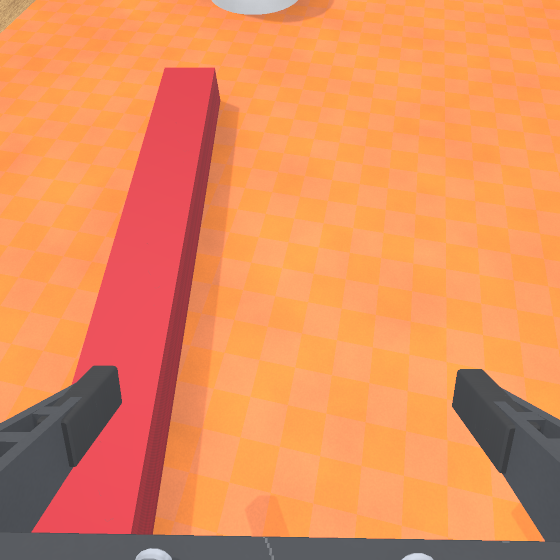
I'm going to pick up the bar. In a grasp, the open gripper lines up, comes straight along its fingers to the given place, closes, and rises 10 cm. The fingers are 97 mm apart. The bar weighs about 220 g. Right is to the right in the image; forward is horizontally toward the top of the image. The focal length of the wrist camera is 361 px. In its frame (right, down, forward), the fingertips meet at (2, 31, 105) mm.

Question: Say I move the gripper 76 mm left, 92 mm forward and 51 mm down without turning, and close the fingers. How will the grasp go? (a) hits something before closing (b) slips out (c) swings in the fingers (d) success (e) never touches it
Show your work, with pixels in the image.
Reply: Open fingertips: (53, 234) and (232, 234)
Their height above the table: 17 mm
Way in: clear.
The fingers overlap it by 16 mm from their tips.
Width at the pads: 35 mm
Once gripped, the pads press on it head-on.
Weight: about 220 g
Center of mass: (159, 238)
The pads can hold that.
Answer: d
